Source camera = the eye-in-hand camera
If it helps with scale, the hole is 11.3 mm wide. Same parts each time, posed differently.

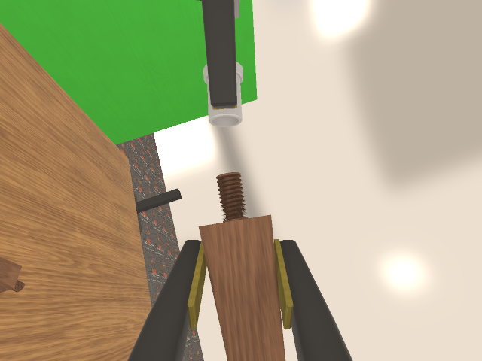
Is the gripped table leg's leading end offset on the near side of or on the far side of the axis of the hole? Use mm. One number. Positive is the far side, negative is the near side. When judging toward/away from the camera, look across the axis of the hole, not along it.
-5.5
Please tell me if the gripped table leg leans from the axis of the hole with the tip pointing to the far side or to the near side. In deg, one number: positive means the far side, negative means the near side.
1
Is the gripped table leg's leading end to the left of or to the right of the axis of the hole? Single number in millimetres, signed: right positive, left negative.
0.2
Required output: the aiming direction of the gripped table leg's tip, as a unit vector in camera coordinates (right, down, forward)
[-0.16, -0.97, 0.16]

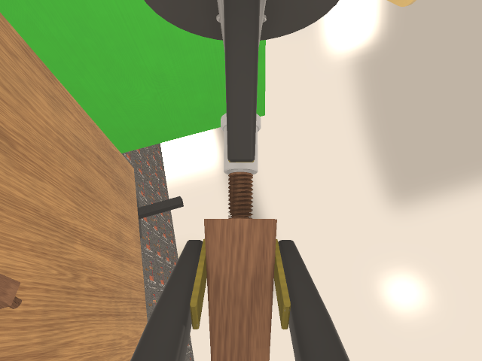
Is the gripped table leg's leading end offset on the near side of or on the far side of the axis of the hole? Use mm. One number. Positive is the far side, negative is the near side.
-5.3
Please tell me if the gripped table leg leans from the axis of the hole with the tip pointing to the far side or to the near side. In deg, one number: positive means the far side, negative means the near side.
0
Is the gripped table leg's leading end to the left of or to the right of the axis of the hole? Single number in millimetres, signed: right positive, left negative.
0.0
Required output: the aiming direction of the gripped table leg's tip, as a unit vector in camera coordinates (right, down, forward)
[0.00, -0.98, 0.19]

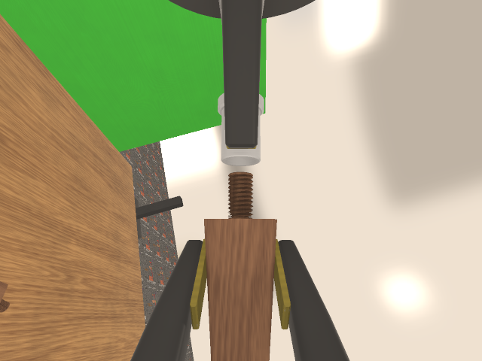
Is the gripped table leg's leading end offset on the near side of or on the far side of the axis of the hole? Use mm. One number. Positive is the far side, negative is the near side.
9.4
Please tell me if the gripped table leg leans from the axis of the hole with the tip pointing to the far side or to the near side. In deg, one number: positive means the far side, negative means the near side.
0
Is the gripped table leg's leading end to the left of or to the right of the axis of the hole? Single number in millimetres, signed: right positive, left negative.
-0.1
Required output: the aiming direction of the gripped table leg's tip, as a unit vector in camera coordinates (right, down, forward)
[0.00, -0.98, 0.19]

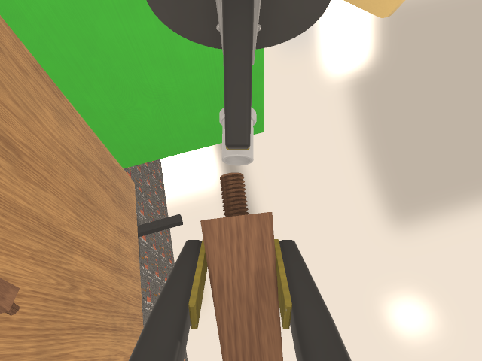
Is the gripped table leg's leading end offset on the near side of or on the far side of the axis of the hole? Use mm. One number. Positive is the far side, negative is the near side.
-10.0
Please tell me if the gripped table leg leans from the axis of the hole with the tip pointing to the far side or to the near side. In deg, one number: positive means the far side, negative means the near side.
1
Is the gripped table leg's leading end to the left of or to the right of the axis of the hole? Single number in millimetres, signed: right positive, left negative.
-2.5
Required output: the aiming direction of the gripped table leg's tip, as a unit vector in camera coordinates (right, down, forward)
[-0.12, -0.96, 0.27]

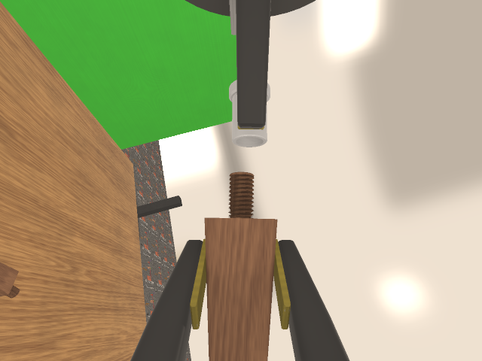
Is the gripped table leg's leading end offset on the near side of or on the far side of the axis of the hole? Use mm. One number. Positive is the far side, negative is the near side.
0.1
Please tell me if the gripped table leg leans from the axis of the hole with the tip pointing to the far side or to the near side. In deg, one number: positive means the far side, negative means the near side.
1
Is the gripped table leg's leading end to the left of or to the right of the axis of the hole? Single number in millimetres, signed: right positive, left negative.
-3.0
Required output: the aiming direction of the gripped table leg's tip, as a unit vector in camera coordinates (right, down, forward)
[0.02, -0.98, 0.21]

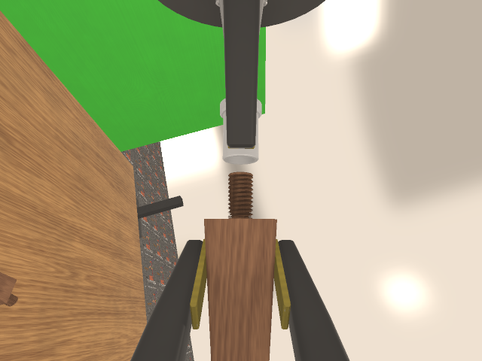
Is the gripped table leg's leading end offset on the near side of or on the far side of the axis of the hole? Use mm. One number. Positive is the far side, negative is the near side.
0.0
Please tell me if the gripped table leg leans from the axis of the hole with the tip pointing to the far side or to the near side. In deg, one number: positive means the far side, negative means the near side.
0
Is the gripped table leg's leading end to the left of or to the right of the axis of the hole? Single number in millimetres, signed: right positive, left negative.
0.0
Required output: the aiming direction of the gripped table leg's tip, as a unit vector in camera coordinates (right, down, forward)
[0.00, -0.98, 0.19]

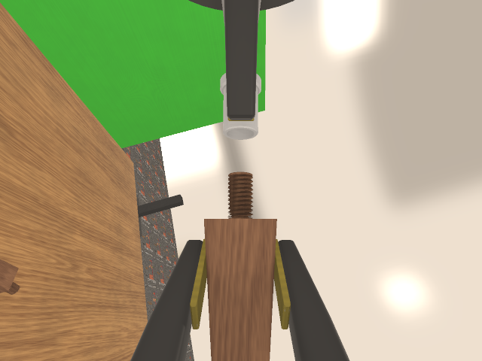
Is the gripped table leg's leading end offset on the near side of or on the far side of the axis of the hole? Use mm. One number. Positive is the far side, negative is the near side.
0.0
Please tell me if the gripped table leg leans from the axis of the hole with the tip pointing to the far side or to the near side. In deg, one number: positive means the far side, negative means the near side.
0
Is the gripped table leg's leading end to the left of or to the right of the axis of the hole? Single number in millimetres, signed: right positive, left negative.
0.0
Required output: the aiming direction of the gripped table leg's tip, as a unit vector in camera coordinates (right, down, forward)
[0.00, -0.98, 0.20]

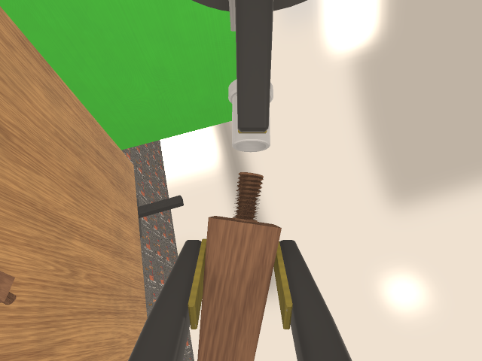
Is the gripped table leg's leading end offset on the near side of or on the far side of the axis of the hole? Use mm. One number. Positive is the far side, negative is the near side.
5.0
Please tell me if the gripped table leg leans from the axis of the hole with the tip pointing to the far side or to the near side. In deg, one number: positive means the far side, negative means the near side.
-5
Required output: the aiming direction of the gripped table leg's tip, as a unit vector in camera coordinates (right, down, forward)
[0.14, -0.98, 0.11]
